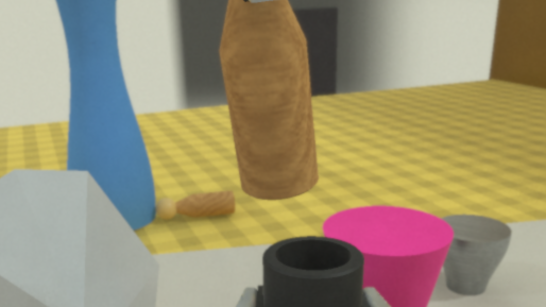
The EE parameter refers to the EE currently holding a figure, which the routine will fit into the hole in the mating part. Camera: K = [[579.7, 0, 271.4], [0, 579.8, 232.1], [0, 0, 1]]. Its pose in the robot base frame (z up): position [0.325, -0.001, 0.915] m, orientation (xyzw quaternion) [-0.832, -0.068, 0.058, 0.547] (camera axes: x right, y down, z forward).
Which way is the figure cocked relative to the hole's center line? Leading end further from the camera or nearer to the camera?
Further
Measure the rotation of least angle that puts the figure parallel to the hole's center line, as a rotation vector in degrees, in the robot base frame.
[-8, 5, 0]
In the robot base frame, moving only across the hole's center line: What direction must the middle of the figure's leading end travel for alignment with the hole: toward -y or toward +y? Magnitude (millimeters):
+y, 4.4 mm
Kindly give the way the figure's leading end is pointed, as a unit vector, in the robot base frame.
[0.08, 0.12, -0.99]
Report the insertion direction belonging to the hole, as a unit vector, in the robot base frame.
[-0.01, -0.03, -1.00]
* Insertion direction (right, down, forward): [0.01, 0.93, 0.37]
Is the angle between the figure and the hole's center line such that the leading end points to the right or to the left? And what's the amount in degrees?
Right, 6°
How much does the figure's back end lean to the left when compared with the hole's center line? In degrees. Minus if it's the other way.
6
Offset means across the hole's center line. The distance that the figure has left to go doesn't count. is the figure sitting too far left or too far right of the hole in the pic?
too far left
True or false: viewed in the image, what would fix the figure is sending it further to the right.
True
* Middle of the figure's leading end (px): [280, 184]
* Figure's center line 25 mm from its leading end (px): [260, 25]
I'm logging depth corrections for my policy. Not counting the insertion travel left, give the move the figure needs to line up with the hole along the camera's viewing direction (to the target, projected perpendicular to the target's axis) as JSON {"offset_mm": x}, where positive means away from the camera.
{"offset_mm": 3.6}
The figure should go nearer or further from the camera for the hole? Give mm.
Further, 3.6 mm.
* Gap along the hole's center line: 14.2 mm
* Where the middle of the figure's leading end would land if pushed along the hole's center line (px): [280, 262]
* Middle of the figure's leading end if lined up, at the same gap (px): [314, 177]
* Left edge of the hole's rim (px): [275, 253]
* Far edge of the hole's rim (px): [312, 239]
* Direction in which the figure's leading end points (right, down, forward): [0.12, 0.87, 0.48]
